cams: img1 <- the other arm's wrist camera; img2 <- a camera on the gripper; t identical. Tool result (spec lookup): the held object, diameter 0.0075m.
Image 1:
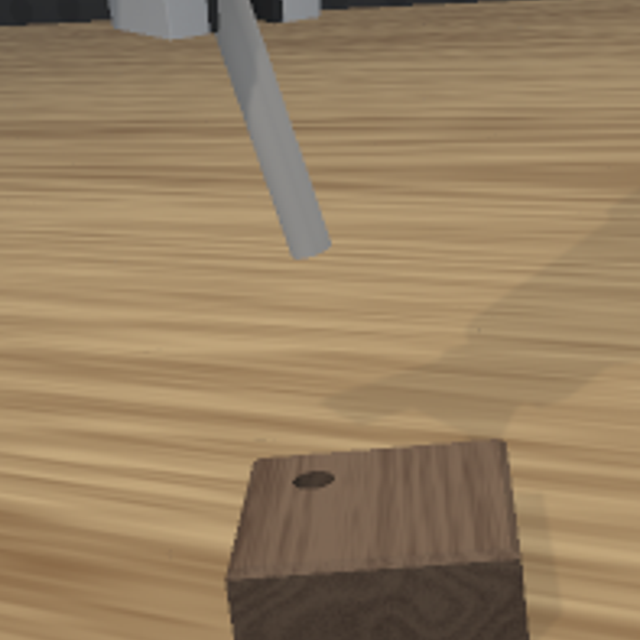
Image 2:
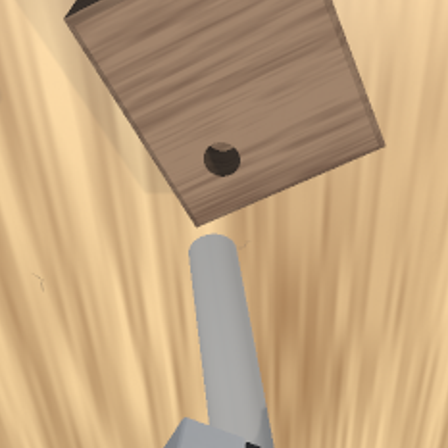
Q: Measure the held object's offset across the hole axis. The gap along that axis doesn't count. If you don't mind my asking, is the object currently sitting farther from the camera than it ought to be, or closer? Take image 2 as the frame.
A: closer
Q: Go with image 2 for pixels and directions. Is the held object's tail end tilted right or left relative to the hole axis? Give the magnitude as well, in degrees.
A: right, 7°
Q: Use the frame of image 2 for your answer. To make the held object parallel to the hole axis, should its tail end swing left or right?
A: left
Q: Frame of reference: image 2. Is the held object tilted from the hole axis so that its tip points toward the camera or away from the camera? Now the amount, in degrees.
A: toward, 9°
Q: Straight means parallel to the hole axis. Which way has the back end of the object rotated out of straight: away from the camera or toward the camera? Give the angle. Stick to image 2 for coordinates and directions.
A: Away from the camera, 9°
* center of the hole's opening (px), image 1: x=313, y=480
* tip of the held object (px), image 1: x=311, y=250
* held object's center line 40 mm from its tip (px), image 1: x=239, y=39
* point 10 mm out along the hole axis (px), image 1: x=307, y=430
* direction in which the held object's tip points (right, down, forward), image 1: [0.32, 0.91, 0.26]
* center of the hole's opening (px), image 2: x=221, y=159
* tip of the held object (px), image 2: x=212, y=252
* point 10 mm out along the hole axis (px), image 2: x=221, y=181
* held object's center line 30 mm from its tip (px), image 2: x=236, y=406
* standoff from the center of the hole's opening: 45.1 mm
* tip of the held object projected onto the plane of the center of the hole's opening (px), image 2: x=216, y=135
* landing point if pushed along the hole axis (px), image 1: x=341, y=481
